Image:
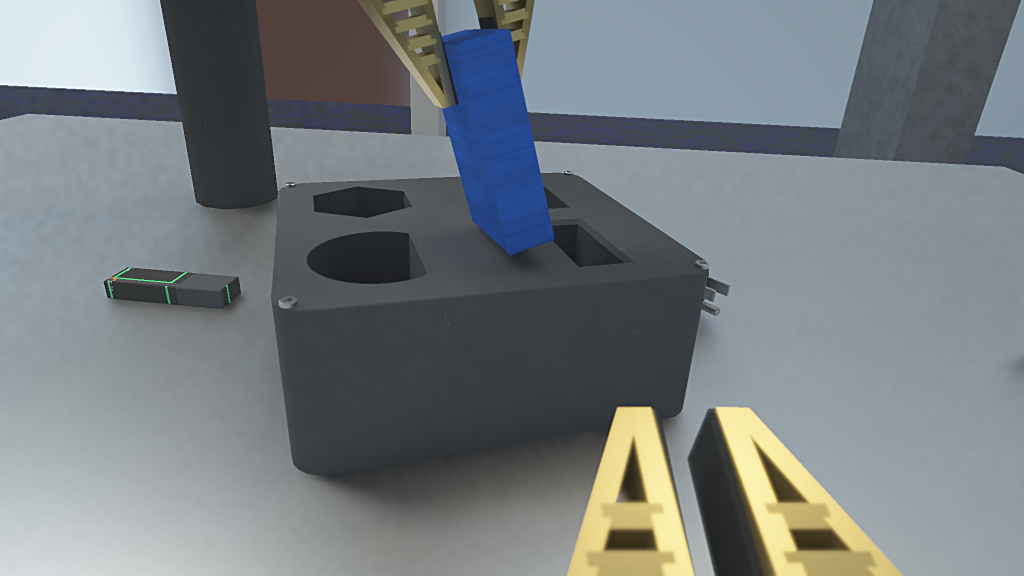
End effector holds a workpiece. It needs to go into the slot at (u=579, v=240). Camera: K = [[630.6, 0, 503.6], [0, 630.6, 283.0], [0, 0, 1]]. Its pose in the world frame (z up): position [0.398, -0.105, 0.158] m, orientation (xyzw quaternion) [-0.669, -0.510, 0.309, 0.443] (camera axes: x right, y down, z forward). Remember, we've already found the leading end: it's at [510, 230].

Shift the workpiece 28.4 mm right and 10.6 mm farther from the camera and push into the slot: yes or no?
No. Tilt the workpiece's rear end 15 degrees right and 3 degrees farther from the camera, pivoting on its leading end. Turn it 3 degrees clockwise, as seen from its rear end. Then make that move, and push it straight in.

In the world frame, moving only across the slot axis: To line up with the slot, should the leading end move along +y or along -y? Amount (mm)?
30.3 mm +y

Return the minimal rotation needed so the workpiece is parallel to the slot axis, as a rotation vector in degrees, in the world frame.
[-15, 3, 0]

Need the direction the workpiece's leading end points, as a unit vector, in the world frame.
[0.05, 0.26, -0.96]

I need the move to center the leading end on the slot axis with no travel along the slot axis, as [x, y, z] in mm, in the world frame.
[0.6, 30.3, 0.0]

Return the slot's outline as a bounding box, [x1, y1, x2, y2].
[538, 219, 627, 264]

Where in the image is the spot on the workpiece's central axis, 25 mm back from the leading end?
[496, 171]

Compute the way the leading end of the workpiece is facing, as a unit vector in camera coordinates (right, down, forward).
[0.23, 0.87, 0.43]

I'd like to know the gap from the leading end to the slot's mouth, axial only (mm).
6.2

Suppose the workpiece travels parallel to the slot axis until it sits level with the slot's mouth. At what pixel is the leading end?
[510, 244]
